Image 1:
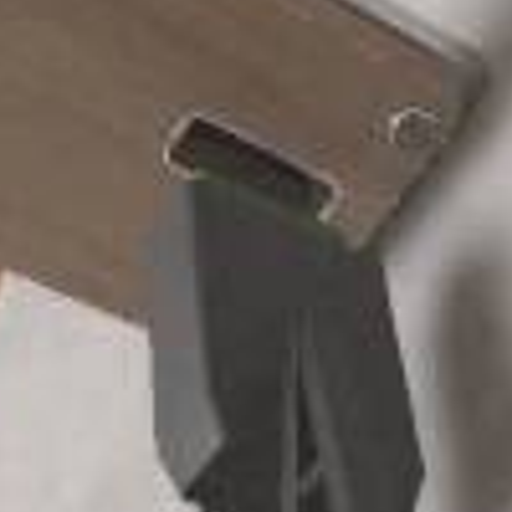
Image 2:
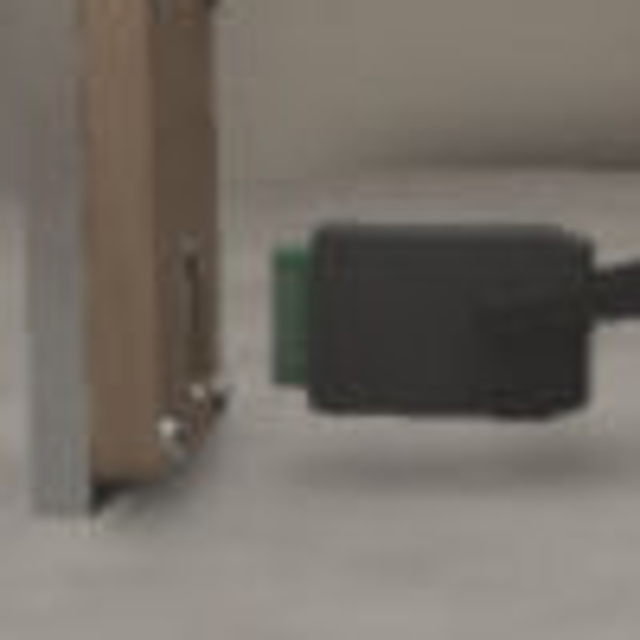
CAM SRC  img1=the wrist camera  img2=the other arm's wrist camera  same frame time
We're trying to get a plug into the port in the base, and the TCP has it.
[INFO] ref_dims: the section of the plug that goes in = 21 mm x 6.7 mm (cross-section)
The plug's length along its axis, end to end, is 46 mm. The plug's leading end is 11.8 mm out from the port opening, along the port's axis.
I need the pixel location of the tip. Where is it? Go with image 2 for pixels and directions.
(276, 315)

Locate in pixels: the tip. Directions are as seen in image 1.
(261, 218)

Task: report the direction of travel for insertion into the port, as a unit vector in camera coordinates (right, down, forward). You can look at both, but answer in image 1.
[-0.12, -0.69, 0.71]

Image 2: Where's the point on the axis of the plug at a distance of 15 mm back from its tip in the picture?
(377, 318)

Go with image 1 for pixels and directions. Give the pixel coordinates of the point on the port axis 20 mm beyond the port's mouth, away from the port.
(266, 267)

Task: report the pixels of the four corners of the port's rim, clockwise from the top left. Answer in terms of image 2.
(189, 250), (198, 245), (202, 389), (192, 397)

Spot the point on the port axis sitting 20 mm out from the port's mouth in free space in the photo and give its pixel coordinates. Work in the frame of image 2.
(330, 319)

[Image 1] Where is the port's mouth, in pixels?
(253, 173)

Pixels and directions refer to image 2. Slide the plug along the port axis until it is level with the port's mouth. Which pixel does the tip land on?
(197, 316)

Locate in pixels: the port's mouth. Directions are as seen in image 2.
(196, 321)

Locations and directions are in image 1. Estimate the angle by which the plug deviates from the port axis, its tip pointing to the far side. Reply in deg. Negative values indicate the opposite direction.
-4

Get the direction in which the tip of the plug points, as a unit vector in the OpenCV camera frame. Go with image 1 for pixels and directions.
[-0.12, -0.75, 0.65]

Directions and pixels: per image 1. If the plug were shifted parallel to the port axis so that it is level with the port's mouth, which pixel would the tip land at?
(253, 165)

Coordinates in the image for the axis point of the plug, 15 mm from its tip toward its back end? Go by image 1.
(272, 301)

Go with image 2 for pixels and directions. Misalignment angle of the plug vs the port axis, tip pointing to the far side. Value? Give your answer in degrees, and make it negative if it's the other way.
3
